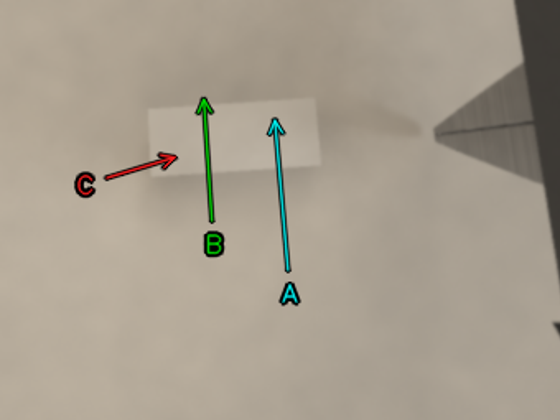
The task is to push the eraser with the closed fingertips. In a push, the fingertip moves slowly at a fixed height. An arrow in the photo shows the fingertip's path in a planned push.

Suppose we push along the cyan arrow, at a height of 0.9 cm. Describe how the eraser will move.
It slides, and turns counterclockwise by about 30° (seen from above).

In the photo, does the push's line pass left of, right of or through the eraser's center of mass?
Right of it

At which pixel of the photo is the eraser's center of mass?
[233, 137]

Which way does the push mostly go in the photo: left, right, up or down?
up

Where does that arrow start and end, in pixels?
From [288, 270] to [274, 120]
